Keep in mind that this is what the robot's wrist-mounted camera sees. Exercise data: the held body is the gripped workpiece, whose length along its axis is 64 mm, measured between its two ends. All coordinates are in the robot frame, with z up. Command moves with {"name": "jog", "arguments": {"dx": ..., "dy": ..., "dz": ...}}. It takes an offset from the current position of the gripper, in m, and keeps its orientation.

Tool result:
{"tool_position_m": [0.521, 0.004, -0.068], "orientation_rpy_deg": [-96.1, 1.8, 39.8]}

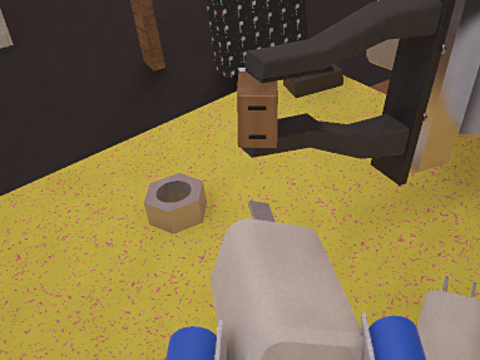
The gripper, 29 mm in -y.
{"name": "jog", "arguments": {"dx": 0.000, "dy": -0.029, "dz": 0.000}}
